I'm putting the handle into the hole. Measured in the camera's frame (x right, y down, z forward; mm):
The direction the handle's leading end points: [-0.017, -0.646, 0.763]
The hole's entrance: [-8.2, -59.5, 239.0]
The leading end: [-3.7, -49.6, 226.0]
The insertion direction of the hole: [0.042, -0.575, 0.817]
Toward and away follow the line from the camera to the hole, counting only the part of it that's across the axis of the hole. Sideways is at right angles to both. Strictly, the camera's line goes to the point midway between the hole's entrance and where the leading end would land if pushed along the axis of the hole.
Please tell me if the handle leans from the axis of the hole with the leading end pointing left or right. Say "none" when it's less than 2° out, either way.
Left
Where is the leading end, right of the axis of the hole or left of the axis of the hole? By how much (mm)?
Right, 5 mm
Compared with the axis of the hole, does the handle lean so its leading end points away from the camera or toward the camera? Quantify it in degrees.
Toward, 5°
